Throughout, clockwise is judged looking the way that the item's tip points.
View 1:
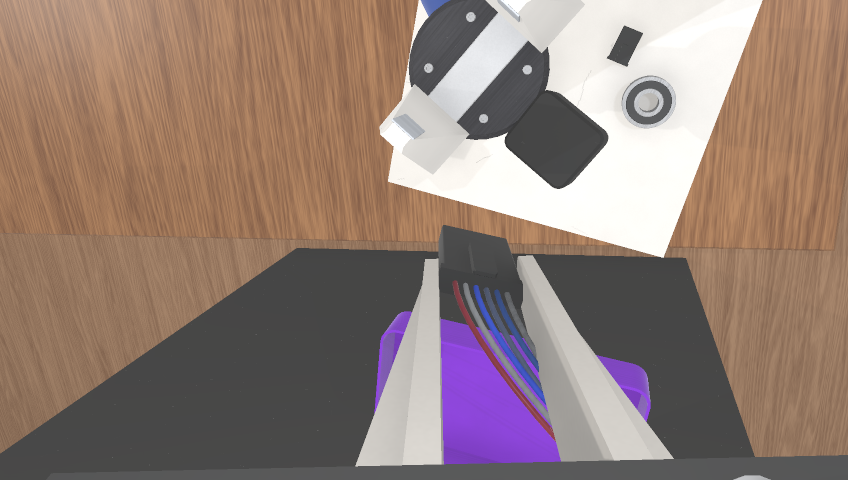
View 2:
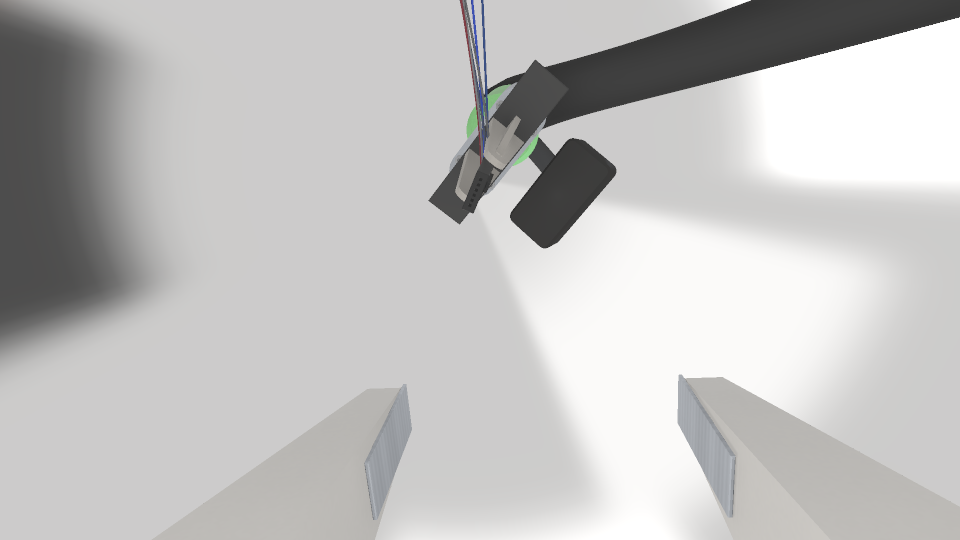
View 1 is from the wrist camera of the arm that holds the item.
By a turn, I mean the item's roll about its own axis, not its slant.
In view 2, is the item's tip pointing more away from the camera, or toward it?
Toward

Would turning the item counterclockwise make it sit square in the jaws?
Yes
